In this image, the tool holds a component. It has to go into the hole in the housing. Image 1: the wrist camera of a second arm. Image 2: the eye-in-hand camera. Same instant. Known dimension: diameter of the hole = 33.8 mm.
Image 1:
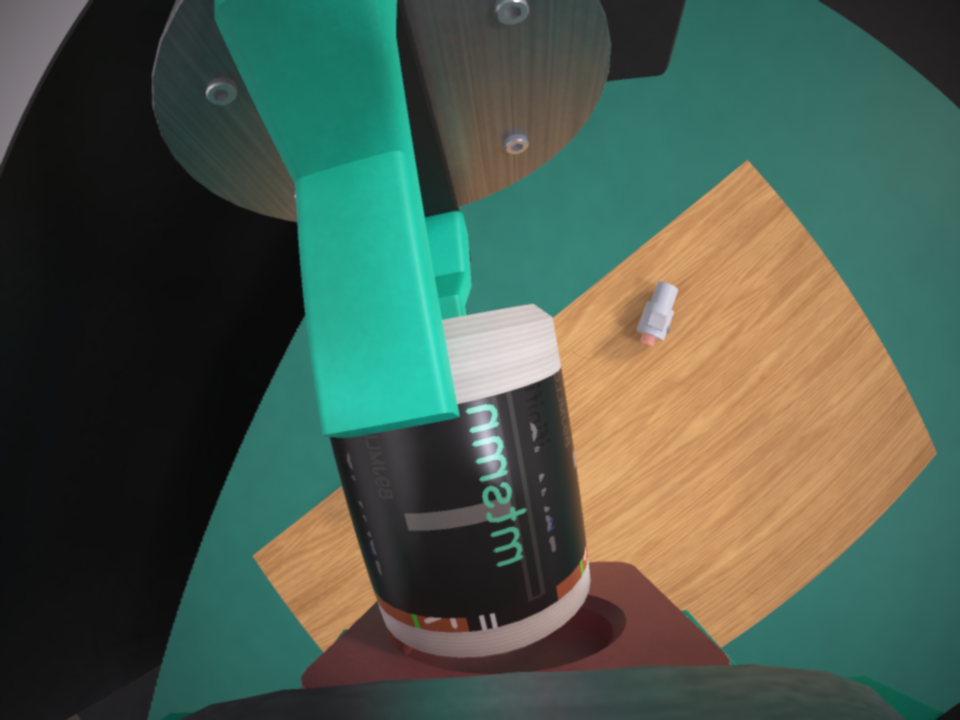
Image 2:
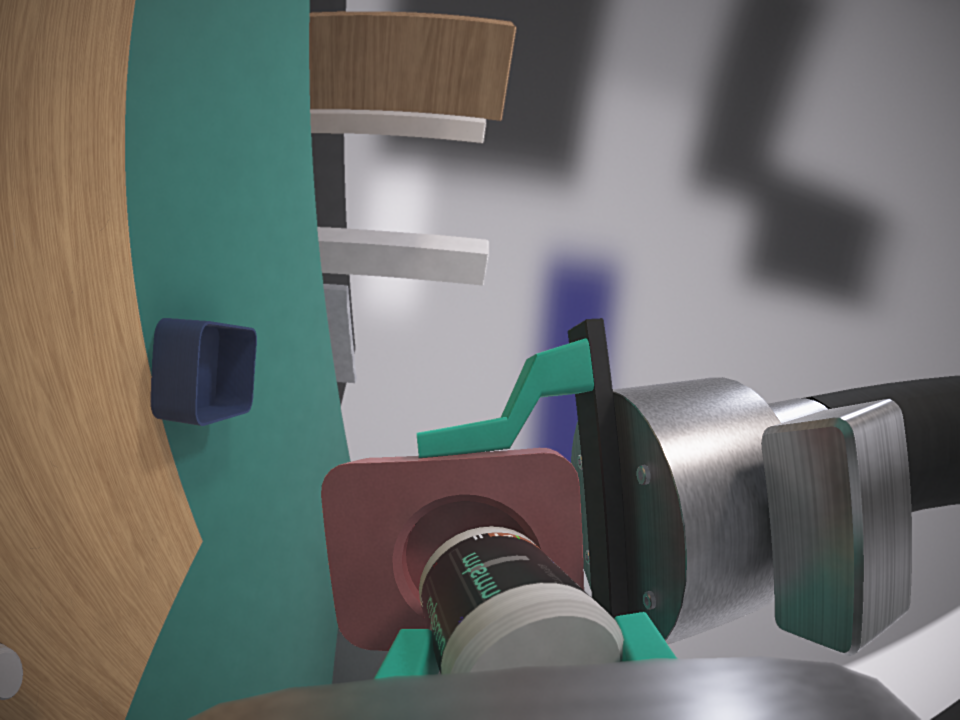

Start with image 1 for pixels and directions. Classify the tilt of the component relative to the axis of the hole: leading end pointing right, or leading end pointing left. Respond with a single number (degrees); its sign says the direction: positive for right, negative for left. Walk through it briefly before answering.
Leading end at (487, 598)
20 mm back along its center line: (460, 478)
If it were straight, that would be at (480, 468)
The difference has a component of 18.5 px left
At about 7.11 px/mm, that's 18.5 / 7.11 = 2.6 mm
Its back end leans asin(2.6 / 20) = 7° that way, so its leading end points right
Answer: 7
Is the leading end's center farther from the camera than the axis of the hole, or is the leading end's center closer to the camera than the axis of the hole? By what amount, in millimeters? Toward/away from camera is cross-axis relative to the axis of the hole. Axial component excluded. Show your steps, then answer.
Image 1: leading end at (487, 598), hole at (506, 622)
Image 2: leading end at (483, 584), hole at (466, 567)
Let g be the gap along the axis, d the offset away from image 1's camera, and s the offset to the right in image 1
s ≈ -2.8 mm
In image 1 it looks 3.8 mm out along the axis: 0.93 g + 0.36 d + 0.01 s = 3.8
In image 2 it looks 4.9 mm across the axis (right is positive): -0.91 d - 0.4 s = 4.9
Solving: g = 5.7 mm, d = -4.2 mm
Answer: Closer, 4.2 mm
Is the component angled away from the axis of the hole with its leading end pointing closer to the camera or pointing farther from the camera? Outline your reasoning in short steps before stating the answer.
If it were straight, the component would be seen about 72° from end-on
It's seen about 56° from end-on
Its back end leans 72 - 56 = 16° closer to the camera, so its leading end points farther from the camera
Answer: Farther
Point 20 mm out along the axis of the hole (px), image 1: (500, 502)
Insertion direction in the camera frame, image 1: [0.05, 0.98, -0.20]
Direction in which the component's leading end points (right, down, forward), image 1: [0.18, 0.98, 0.09]
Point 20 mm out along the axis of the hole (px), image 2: (457, 597)
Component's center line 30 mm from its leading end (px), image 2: (524, 650)
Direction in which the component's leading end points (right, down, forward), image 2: [-0.24, 0.03, 0.97]
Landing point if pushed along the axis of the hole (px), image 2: (484, 576)
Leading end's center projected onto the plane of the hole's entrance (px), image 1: (488, 632)
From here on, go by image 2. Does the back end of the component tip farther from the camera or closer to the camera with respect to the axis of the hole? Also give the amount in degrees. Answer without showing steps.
Farther, 1 degree
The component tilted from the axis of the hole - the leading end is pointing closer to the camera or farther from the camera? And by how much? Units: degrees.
Closer, 1 degree
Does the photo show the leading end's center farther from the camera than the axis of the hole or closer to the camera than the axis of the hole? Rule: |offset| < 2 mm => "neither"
neither
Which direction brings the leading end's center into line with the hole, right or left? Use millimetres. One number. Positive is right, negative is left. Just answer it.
-4.8
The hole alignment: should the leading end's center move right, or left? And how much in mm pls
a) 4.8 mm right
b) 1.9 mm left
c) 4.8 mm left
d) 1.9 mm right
c
